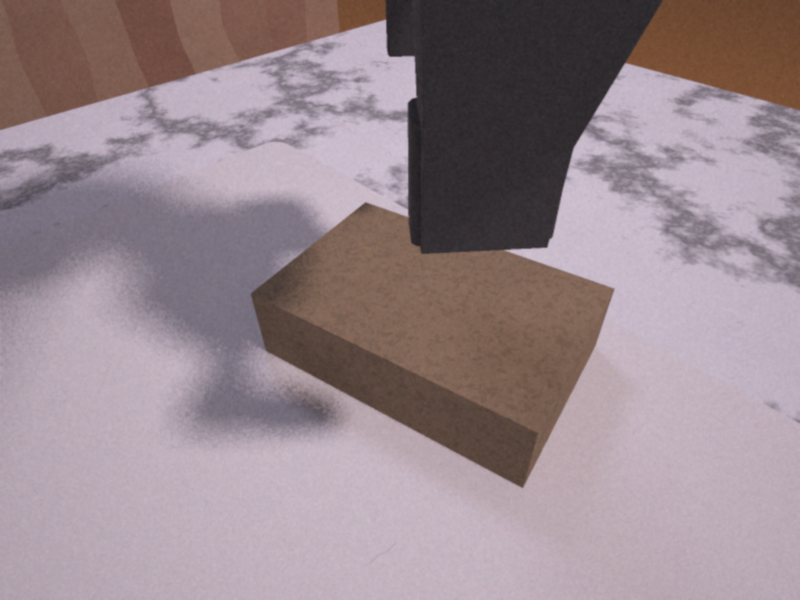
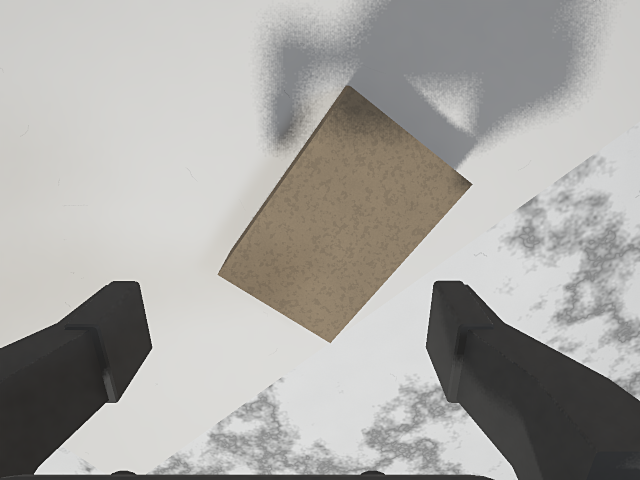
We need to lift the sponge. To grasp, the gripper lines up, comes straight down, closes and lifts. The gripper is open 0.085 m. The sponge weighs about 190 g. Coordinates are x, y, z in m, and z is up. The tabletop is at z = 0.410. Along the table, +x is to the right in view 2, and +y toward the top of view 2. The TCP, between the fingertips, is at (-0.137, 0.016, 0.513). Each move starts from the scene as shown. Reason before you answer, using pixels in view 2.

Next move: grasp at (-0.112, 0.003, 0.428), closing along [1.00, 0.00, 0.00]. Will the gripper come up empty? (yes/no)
Open fingertips: (268, 245) and (431, 245)
Their height above the table: 0.018 m
Way in: a finger hits the sponge at (265, 275).
Answer: yes

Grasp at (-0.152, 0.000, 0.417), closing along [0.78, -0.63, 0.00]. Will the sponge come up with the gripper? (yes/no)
Open fingertips: (209, 195) and (334, 285)
Their height above the table: 0.007 m
Way in: a finger hits the sponge at (350, 293).
Answer: no

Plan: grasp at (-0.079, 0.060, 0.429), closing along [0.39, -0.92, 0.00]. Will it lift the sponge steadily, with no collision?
Open fingertips: (393, 36) and (449, 212)
Their height above the table: 0.019 m
Way in: clear.
The fingers overlap it by 0.012 m from their tips.
They meet a corner or a slope.
That's too steep for friction to hold.
Answer: No

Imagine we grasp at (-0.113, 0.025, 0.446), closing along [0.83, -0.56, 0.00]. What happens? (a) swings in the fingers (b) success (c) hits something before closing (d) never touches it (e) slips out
Open fingertips: (271, 163) and (423, 264)
Their height above the table: 0.036 m
Way in: clear.
Between the pads: nothing. They close 0.006 m short of it.
Answer: d

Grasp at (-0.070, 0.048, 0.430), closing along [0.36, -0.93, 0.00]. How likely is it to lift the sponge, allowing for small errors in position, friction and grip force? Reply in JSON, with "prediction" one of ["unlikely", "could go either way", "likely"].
Open fingertips: (415, 65) and (461, 236)
Their height above the table: 0.020 m
Way in: clear.
The fingers overlap it by 0.011 m from their tips.
They meet a corner or a slope.
That's too steep for friction to hold.
Answer: {"prediction": "unlikely"}

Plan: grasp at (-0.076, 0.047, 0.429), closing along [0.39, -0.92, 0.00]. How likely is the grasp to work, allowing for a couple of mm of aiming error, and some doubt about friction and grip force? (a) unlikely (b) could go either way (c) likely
Open fingertips: (397, 70) and (451, 237)
Their height above the table: 0.019 m
Way in: clear.
The fingers overlap it by 0.011 m from their tips.
They meet a corner or a slope.
That's too steep for friction to hold.
Answer: a

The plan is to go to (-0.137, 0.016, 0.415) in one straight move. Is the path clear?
Path of the gripper's tip: (287, 316) to (302, 214)
Height above the table: 0.103 m to 0.005 m
After 0.073 m, a finger hits the sponge at (391, 208).
Answer: No.

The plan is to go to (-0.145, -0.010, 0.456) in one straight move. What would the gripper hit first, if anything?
Path of the gripper's tip: (287, 316) to (280, 295)
Height above the table: 0.103 m to 0.046 m
Nothing is in the way.
Answer: Nothing
